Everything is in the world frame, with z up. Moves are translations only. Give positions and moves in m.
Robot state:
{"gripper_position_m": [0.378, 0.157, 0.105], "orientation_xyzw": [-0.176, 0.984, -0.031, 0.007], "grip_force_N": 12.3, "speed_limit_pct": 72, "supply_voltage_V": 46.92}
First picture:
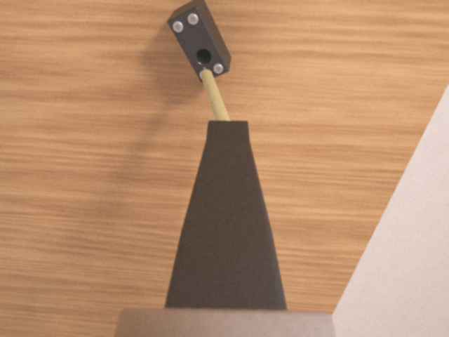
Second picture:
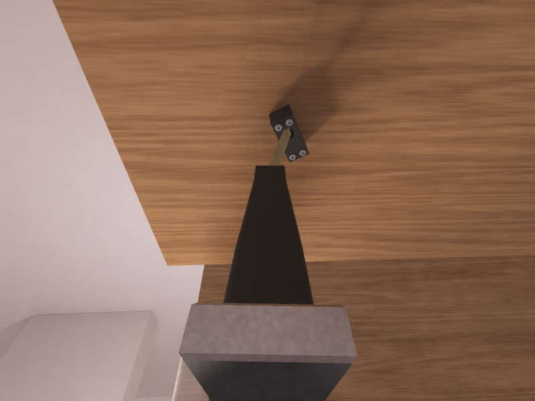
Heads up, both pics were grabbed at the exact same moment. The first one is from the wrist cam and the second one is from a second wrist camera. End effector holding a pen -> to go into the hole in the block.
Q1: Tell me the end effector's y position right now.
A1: 0.157
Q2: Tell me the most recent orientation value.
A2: [-0.176, 0.984, -0.031, 0.007]
